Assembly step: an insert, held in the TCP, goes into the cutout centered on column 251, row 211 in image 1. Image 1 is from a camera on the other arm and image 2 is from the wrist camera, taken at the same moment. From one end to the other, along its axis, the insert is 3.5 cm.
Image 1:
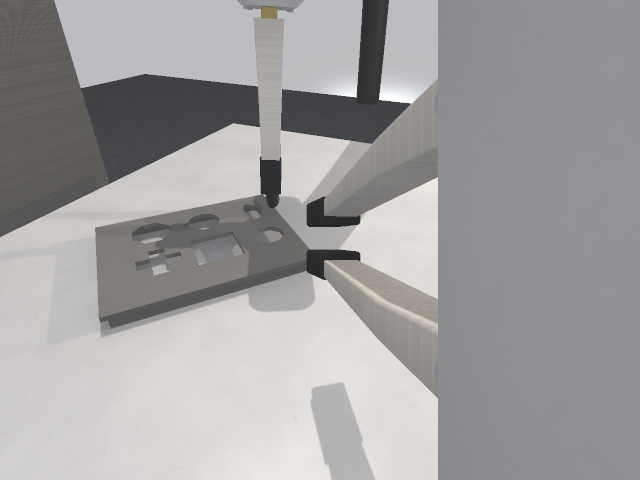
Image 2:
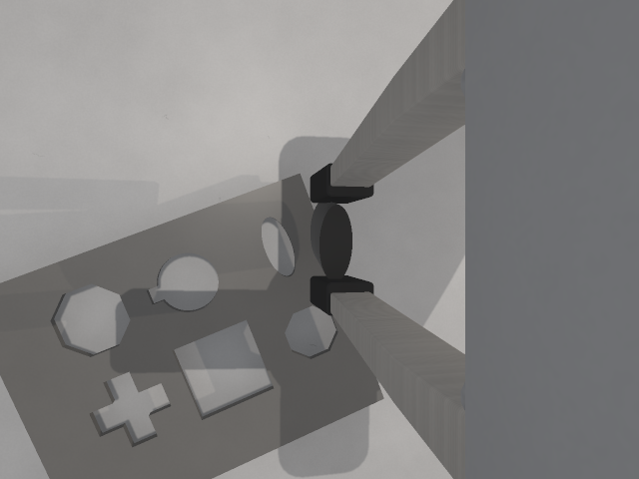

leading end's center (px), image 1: [272, 199]
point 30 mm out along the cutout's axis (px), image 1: [249, 180]
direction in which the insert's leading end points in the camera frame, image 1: [0.04, 0.78, 0.63]
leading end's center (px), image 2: [324, 231]
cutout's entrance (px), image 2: [278, 247]
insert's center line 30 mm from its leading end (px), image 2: [334, 241]
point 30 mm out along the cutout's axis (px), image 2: [286, 252]
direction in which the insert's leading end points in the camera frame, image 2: [-0.11, -0.14, 0.98]
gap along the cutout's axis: 0.76 cm
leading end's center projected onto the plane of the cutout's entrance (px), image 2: [320, 230]
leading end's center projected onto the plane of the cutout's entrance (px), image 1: [273, 206]
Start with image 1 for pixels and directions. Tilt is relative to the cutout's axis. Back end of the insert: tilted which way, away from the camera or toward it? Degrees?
Toward the camera, 5°
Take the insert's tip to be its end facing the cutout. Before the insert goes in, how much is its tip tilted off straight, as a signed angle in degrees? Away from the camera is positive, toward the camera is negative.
+5°
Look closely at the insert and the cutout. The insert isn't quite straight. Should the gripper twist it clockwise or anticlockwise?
anticlockwise
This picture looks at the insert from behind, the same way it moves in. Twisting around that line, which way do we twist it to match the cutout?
Counterclockwise.
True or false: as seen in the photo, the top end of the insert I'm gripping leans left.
True
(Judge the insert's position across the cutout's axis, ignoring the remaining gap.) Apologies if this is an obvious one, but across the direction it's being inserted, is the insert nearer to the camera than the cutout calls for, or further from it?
further
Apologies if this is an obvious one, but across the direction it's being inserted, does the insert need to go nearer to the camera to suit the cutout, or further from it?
nearer
